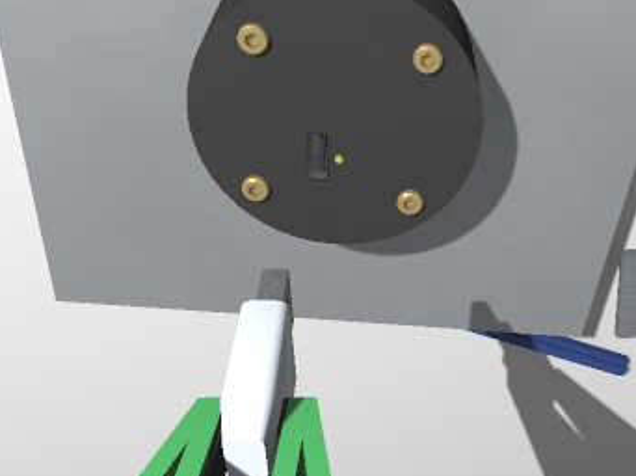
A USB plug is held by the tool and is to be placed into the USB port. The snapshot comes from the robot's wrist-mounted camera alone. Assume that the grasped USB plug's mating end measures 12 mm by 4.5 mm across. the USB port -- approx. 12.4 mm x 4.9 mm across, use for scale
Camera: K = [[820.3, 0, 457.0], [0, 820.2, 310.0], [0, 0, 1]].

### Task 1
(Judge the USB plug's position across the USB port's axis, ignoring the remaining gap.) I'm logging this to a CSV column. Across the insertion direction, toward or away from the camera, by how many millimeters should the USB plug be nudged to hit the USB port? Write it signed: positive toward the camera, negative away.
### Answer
-12.5
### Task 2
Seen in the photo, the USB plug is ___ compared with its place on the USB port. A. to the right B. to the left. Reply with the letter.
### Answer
B
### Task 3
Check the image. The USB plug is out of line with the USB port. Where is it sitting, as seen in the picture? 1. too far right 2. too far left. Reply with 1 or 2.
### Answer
2
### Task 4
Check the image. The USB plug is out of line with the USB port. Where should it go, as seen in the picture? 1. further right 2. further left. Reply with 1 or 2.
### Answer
1
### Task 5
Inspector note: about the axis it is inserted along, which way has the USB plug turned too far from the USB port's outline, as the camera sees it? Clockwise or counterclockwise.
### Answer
counterclockwise
